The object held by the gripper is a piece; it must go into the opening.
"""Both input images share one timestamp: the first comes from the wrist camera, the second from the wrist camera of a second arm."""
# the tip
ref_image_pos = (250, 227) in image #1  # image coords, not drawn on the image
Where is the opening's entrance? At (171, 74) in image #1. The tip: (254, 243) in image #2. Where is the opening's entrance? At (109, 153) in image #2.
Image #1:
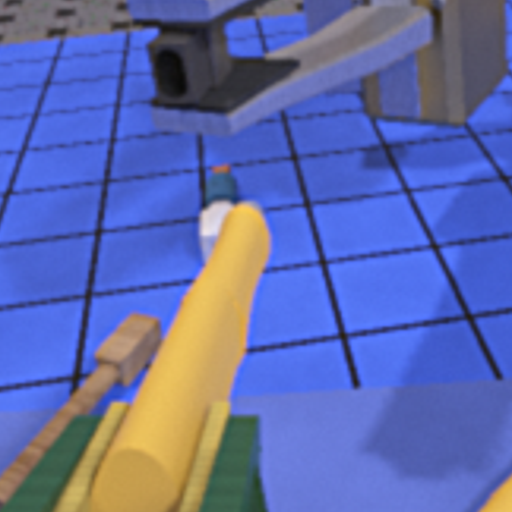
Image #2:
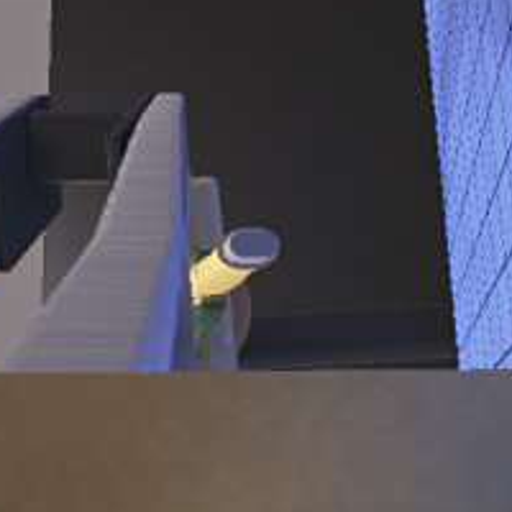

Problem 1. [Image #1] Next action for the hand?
Swing the piece's back end 9° to the left and 15° toward the bottom of the picture, pivoting on its tip. Shift the piece 22.5 mm to the left and 25.1 mm toward the top of the picture. Then push it straight in.
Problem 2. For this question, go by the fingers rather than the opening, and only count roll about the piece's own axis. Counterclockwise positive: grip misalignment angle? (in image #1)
+6°
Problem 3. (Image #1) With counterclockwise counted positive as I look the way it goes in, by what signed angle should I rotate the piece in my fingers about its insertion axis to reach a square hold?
-6°
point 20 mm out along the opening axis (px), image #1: (137, 107)
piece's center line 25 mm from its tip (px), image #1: (236, 264)
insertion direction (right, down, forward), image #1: [0.17, -0.41, 0.90]
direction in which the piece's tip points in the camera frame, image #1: [0.00, -0.17, 0.99]
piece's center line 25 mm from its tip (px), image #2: (238, 257)
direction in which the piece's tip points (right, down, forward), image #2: [0.25, -0.13, -0.96]
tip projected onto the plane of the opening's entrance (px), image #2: (246, 249)
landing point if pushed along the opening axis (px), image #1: (273, 181)
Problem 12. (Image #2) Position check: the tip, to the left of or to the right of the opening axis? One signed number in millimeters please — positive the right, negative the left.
+27.6
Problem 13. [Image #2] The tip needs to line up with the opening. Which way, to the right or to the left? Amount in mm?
27.6 mm left
